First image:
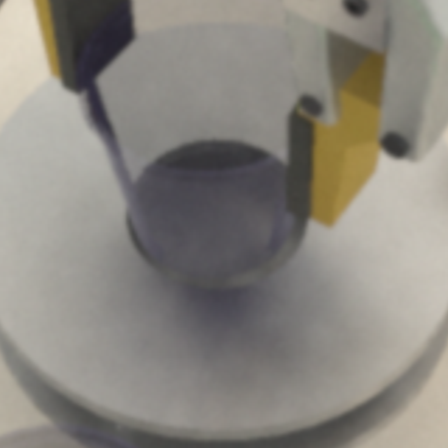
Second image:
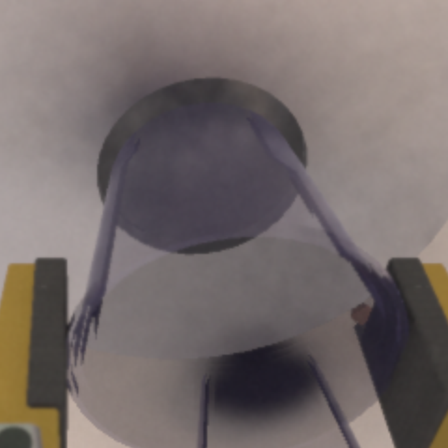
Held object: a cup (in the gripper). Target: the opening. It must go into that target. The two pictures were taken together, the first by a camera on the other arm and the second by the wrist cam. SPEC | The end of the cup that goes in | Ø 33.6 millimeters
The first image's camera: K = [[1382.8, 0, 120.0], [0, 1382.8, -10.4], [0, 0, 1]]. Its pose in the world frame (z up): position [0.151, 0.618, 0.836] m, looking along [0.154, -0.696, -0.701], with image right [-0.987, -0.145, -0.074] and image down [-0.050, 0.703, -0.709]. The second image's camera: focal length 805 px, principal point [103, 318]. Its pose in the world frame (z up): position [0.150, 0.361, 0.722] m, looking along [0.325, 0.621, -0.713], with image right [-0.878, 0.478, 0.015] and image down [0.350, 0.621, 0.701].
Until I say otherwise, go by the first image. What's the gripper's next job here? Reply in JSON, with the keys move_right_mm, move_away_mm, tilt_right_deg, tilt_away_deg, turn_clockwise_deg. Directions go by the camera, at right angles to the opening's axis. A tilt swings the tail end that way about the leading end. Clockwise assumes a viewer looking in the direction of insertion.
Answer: {"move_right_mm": 0.8, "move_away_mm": 1.0, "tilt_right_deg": 0, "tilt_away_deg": 0, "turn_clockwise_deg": 0}
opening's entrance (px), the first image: [216, 210]
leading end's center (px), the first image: [213, 210]
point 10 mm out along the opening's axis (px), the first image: [215, 181]
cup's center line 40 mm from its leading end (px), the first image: [207, 84]
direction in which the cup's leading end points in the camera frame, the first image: [0.07, 0.70, 0.71]
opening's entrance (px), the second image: [201, 174]
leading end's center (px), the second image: [201, 184]
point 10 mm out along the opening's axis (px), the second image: [207, 206]
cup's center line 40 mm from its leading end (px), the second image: [229, 343]
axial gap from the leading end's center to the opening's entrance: 1.6 mm
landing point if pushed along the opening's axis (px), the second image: [200, 179]
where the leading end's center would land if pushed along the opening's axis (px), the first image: [213, 214]
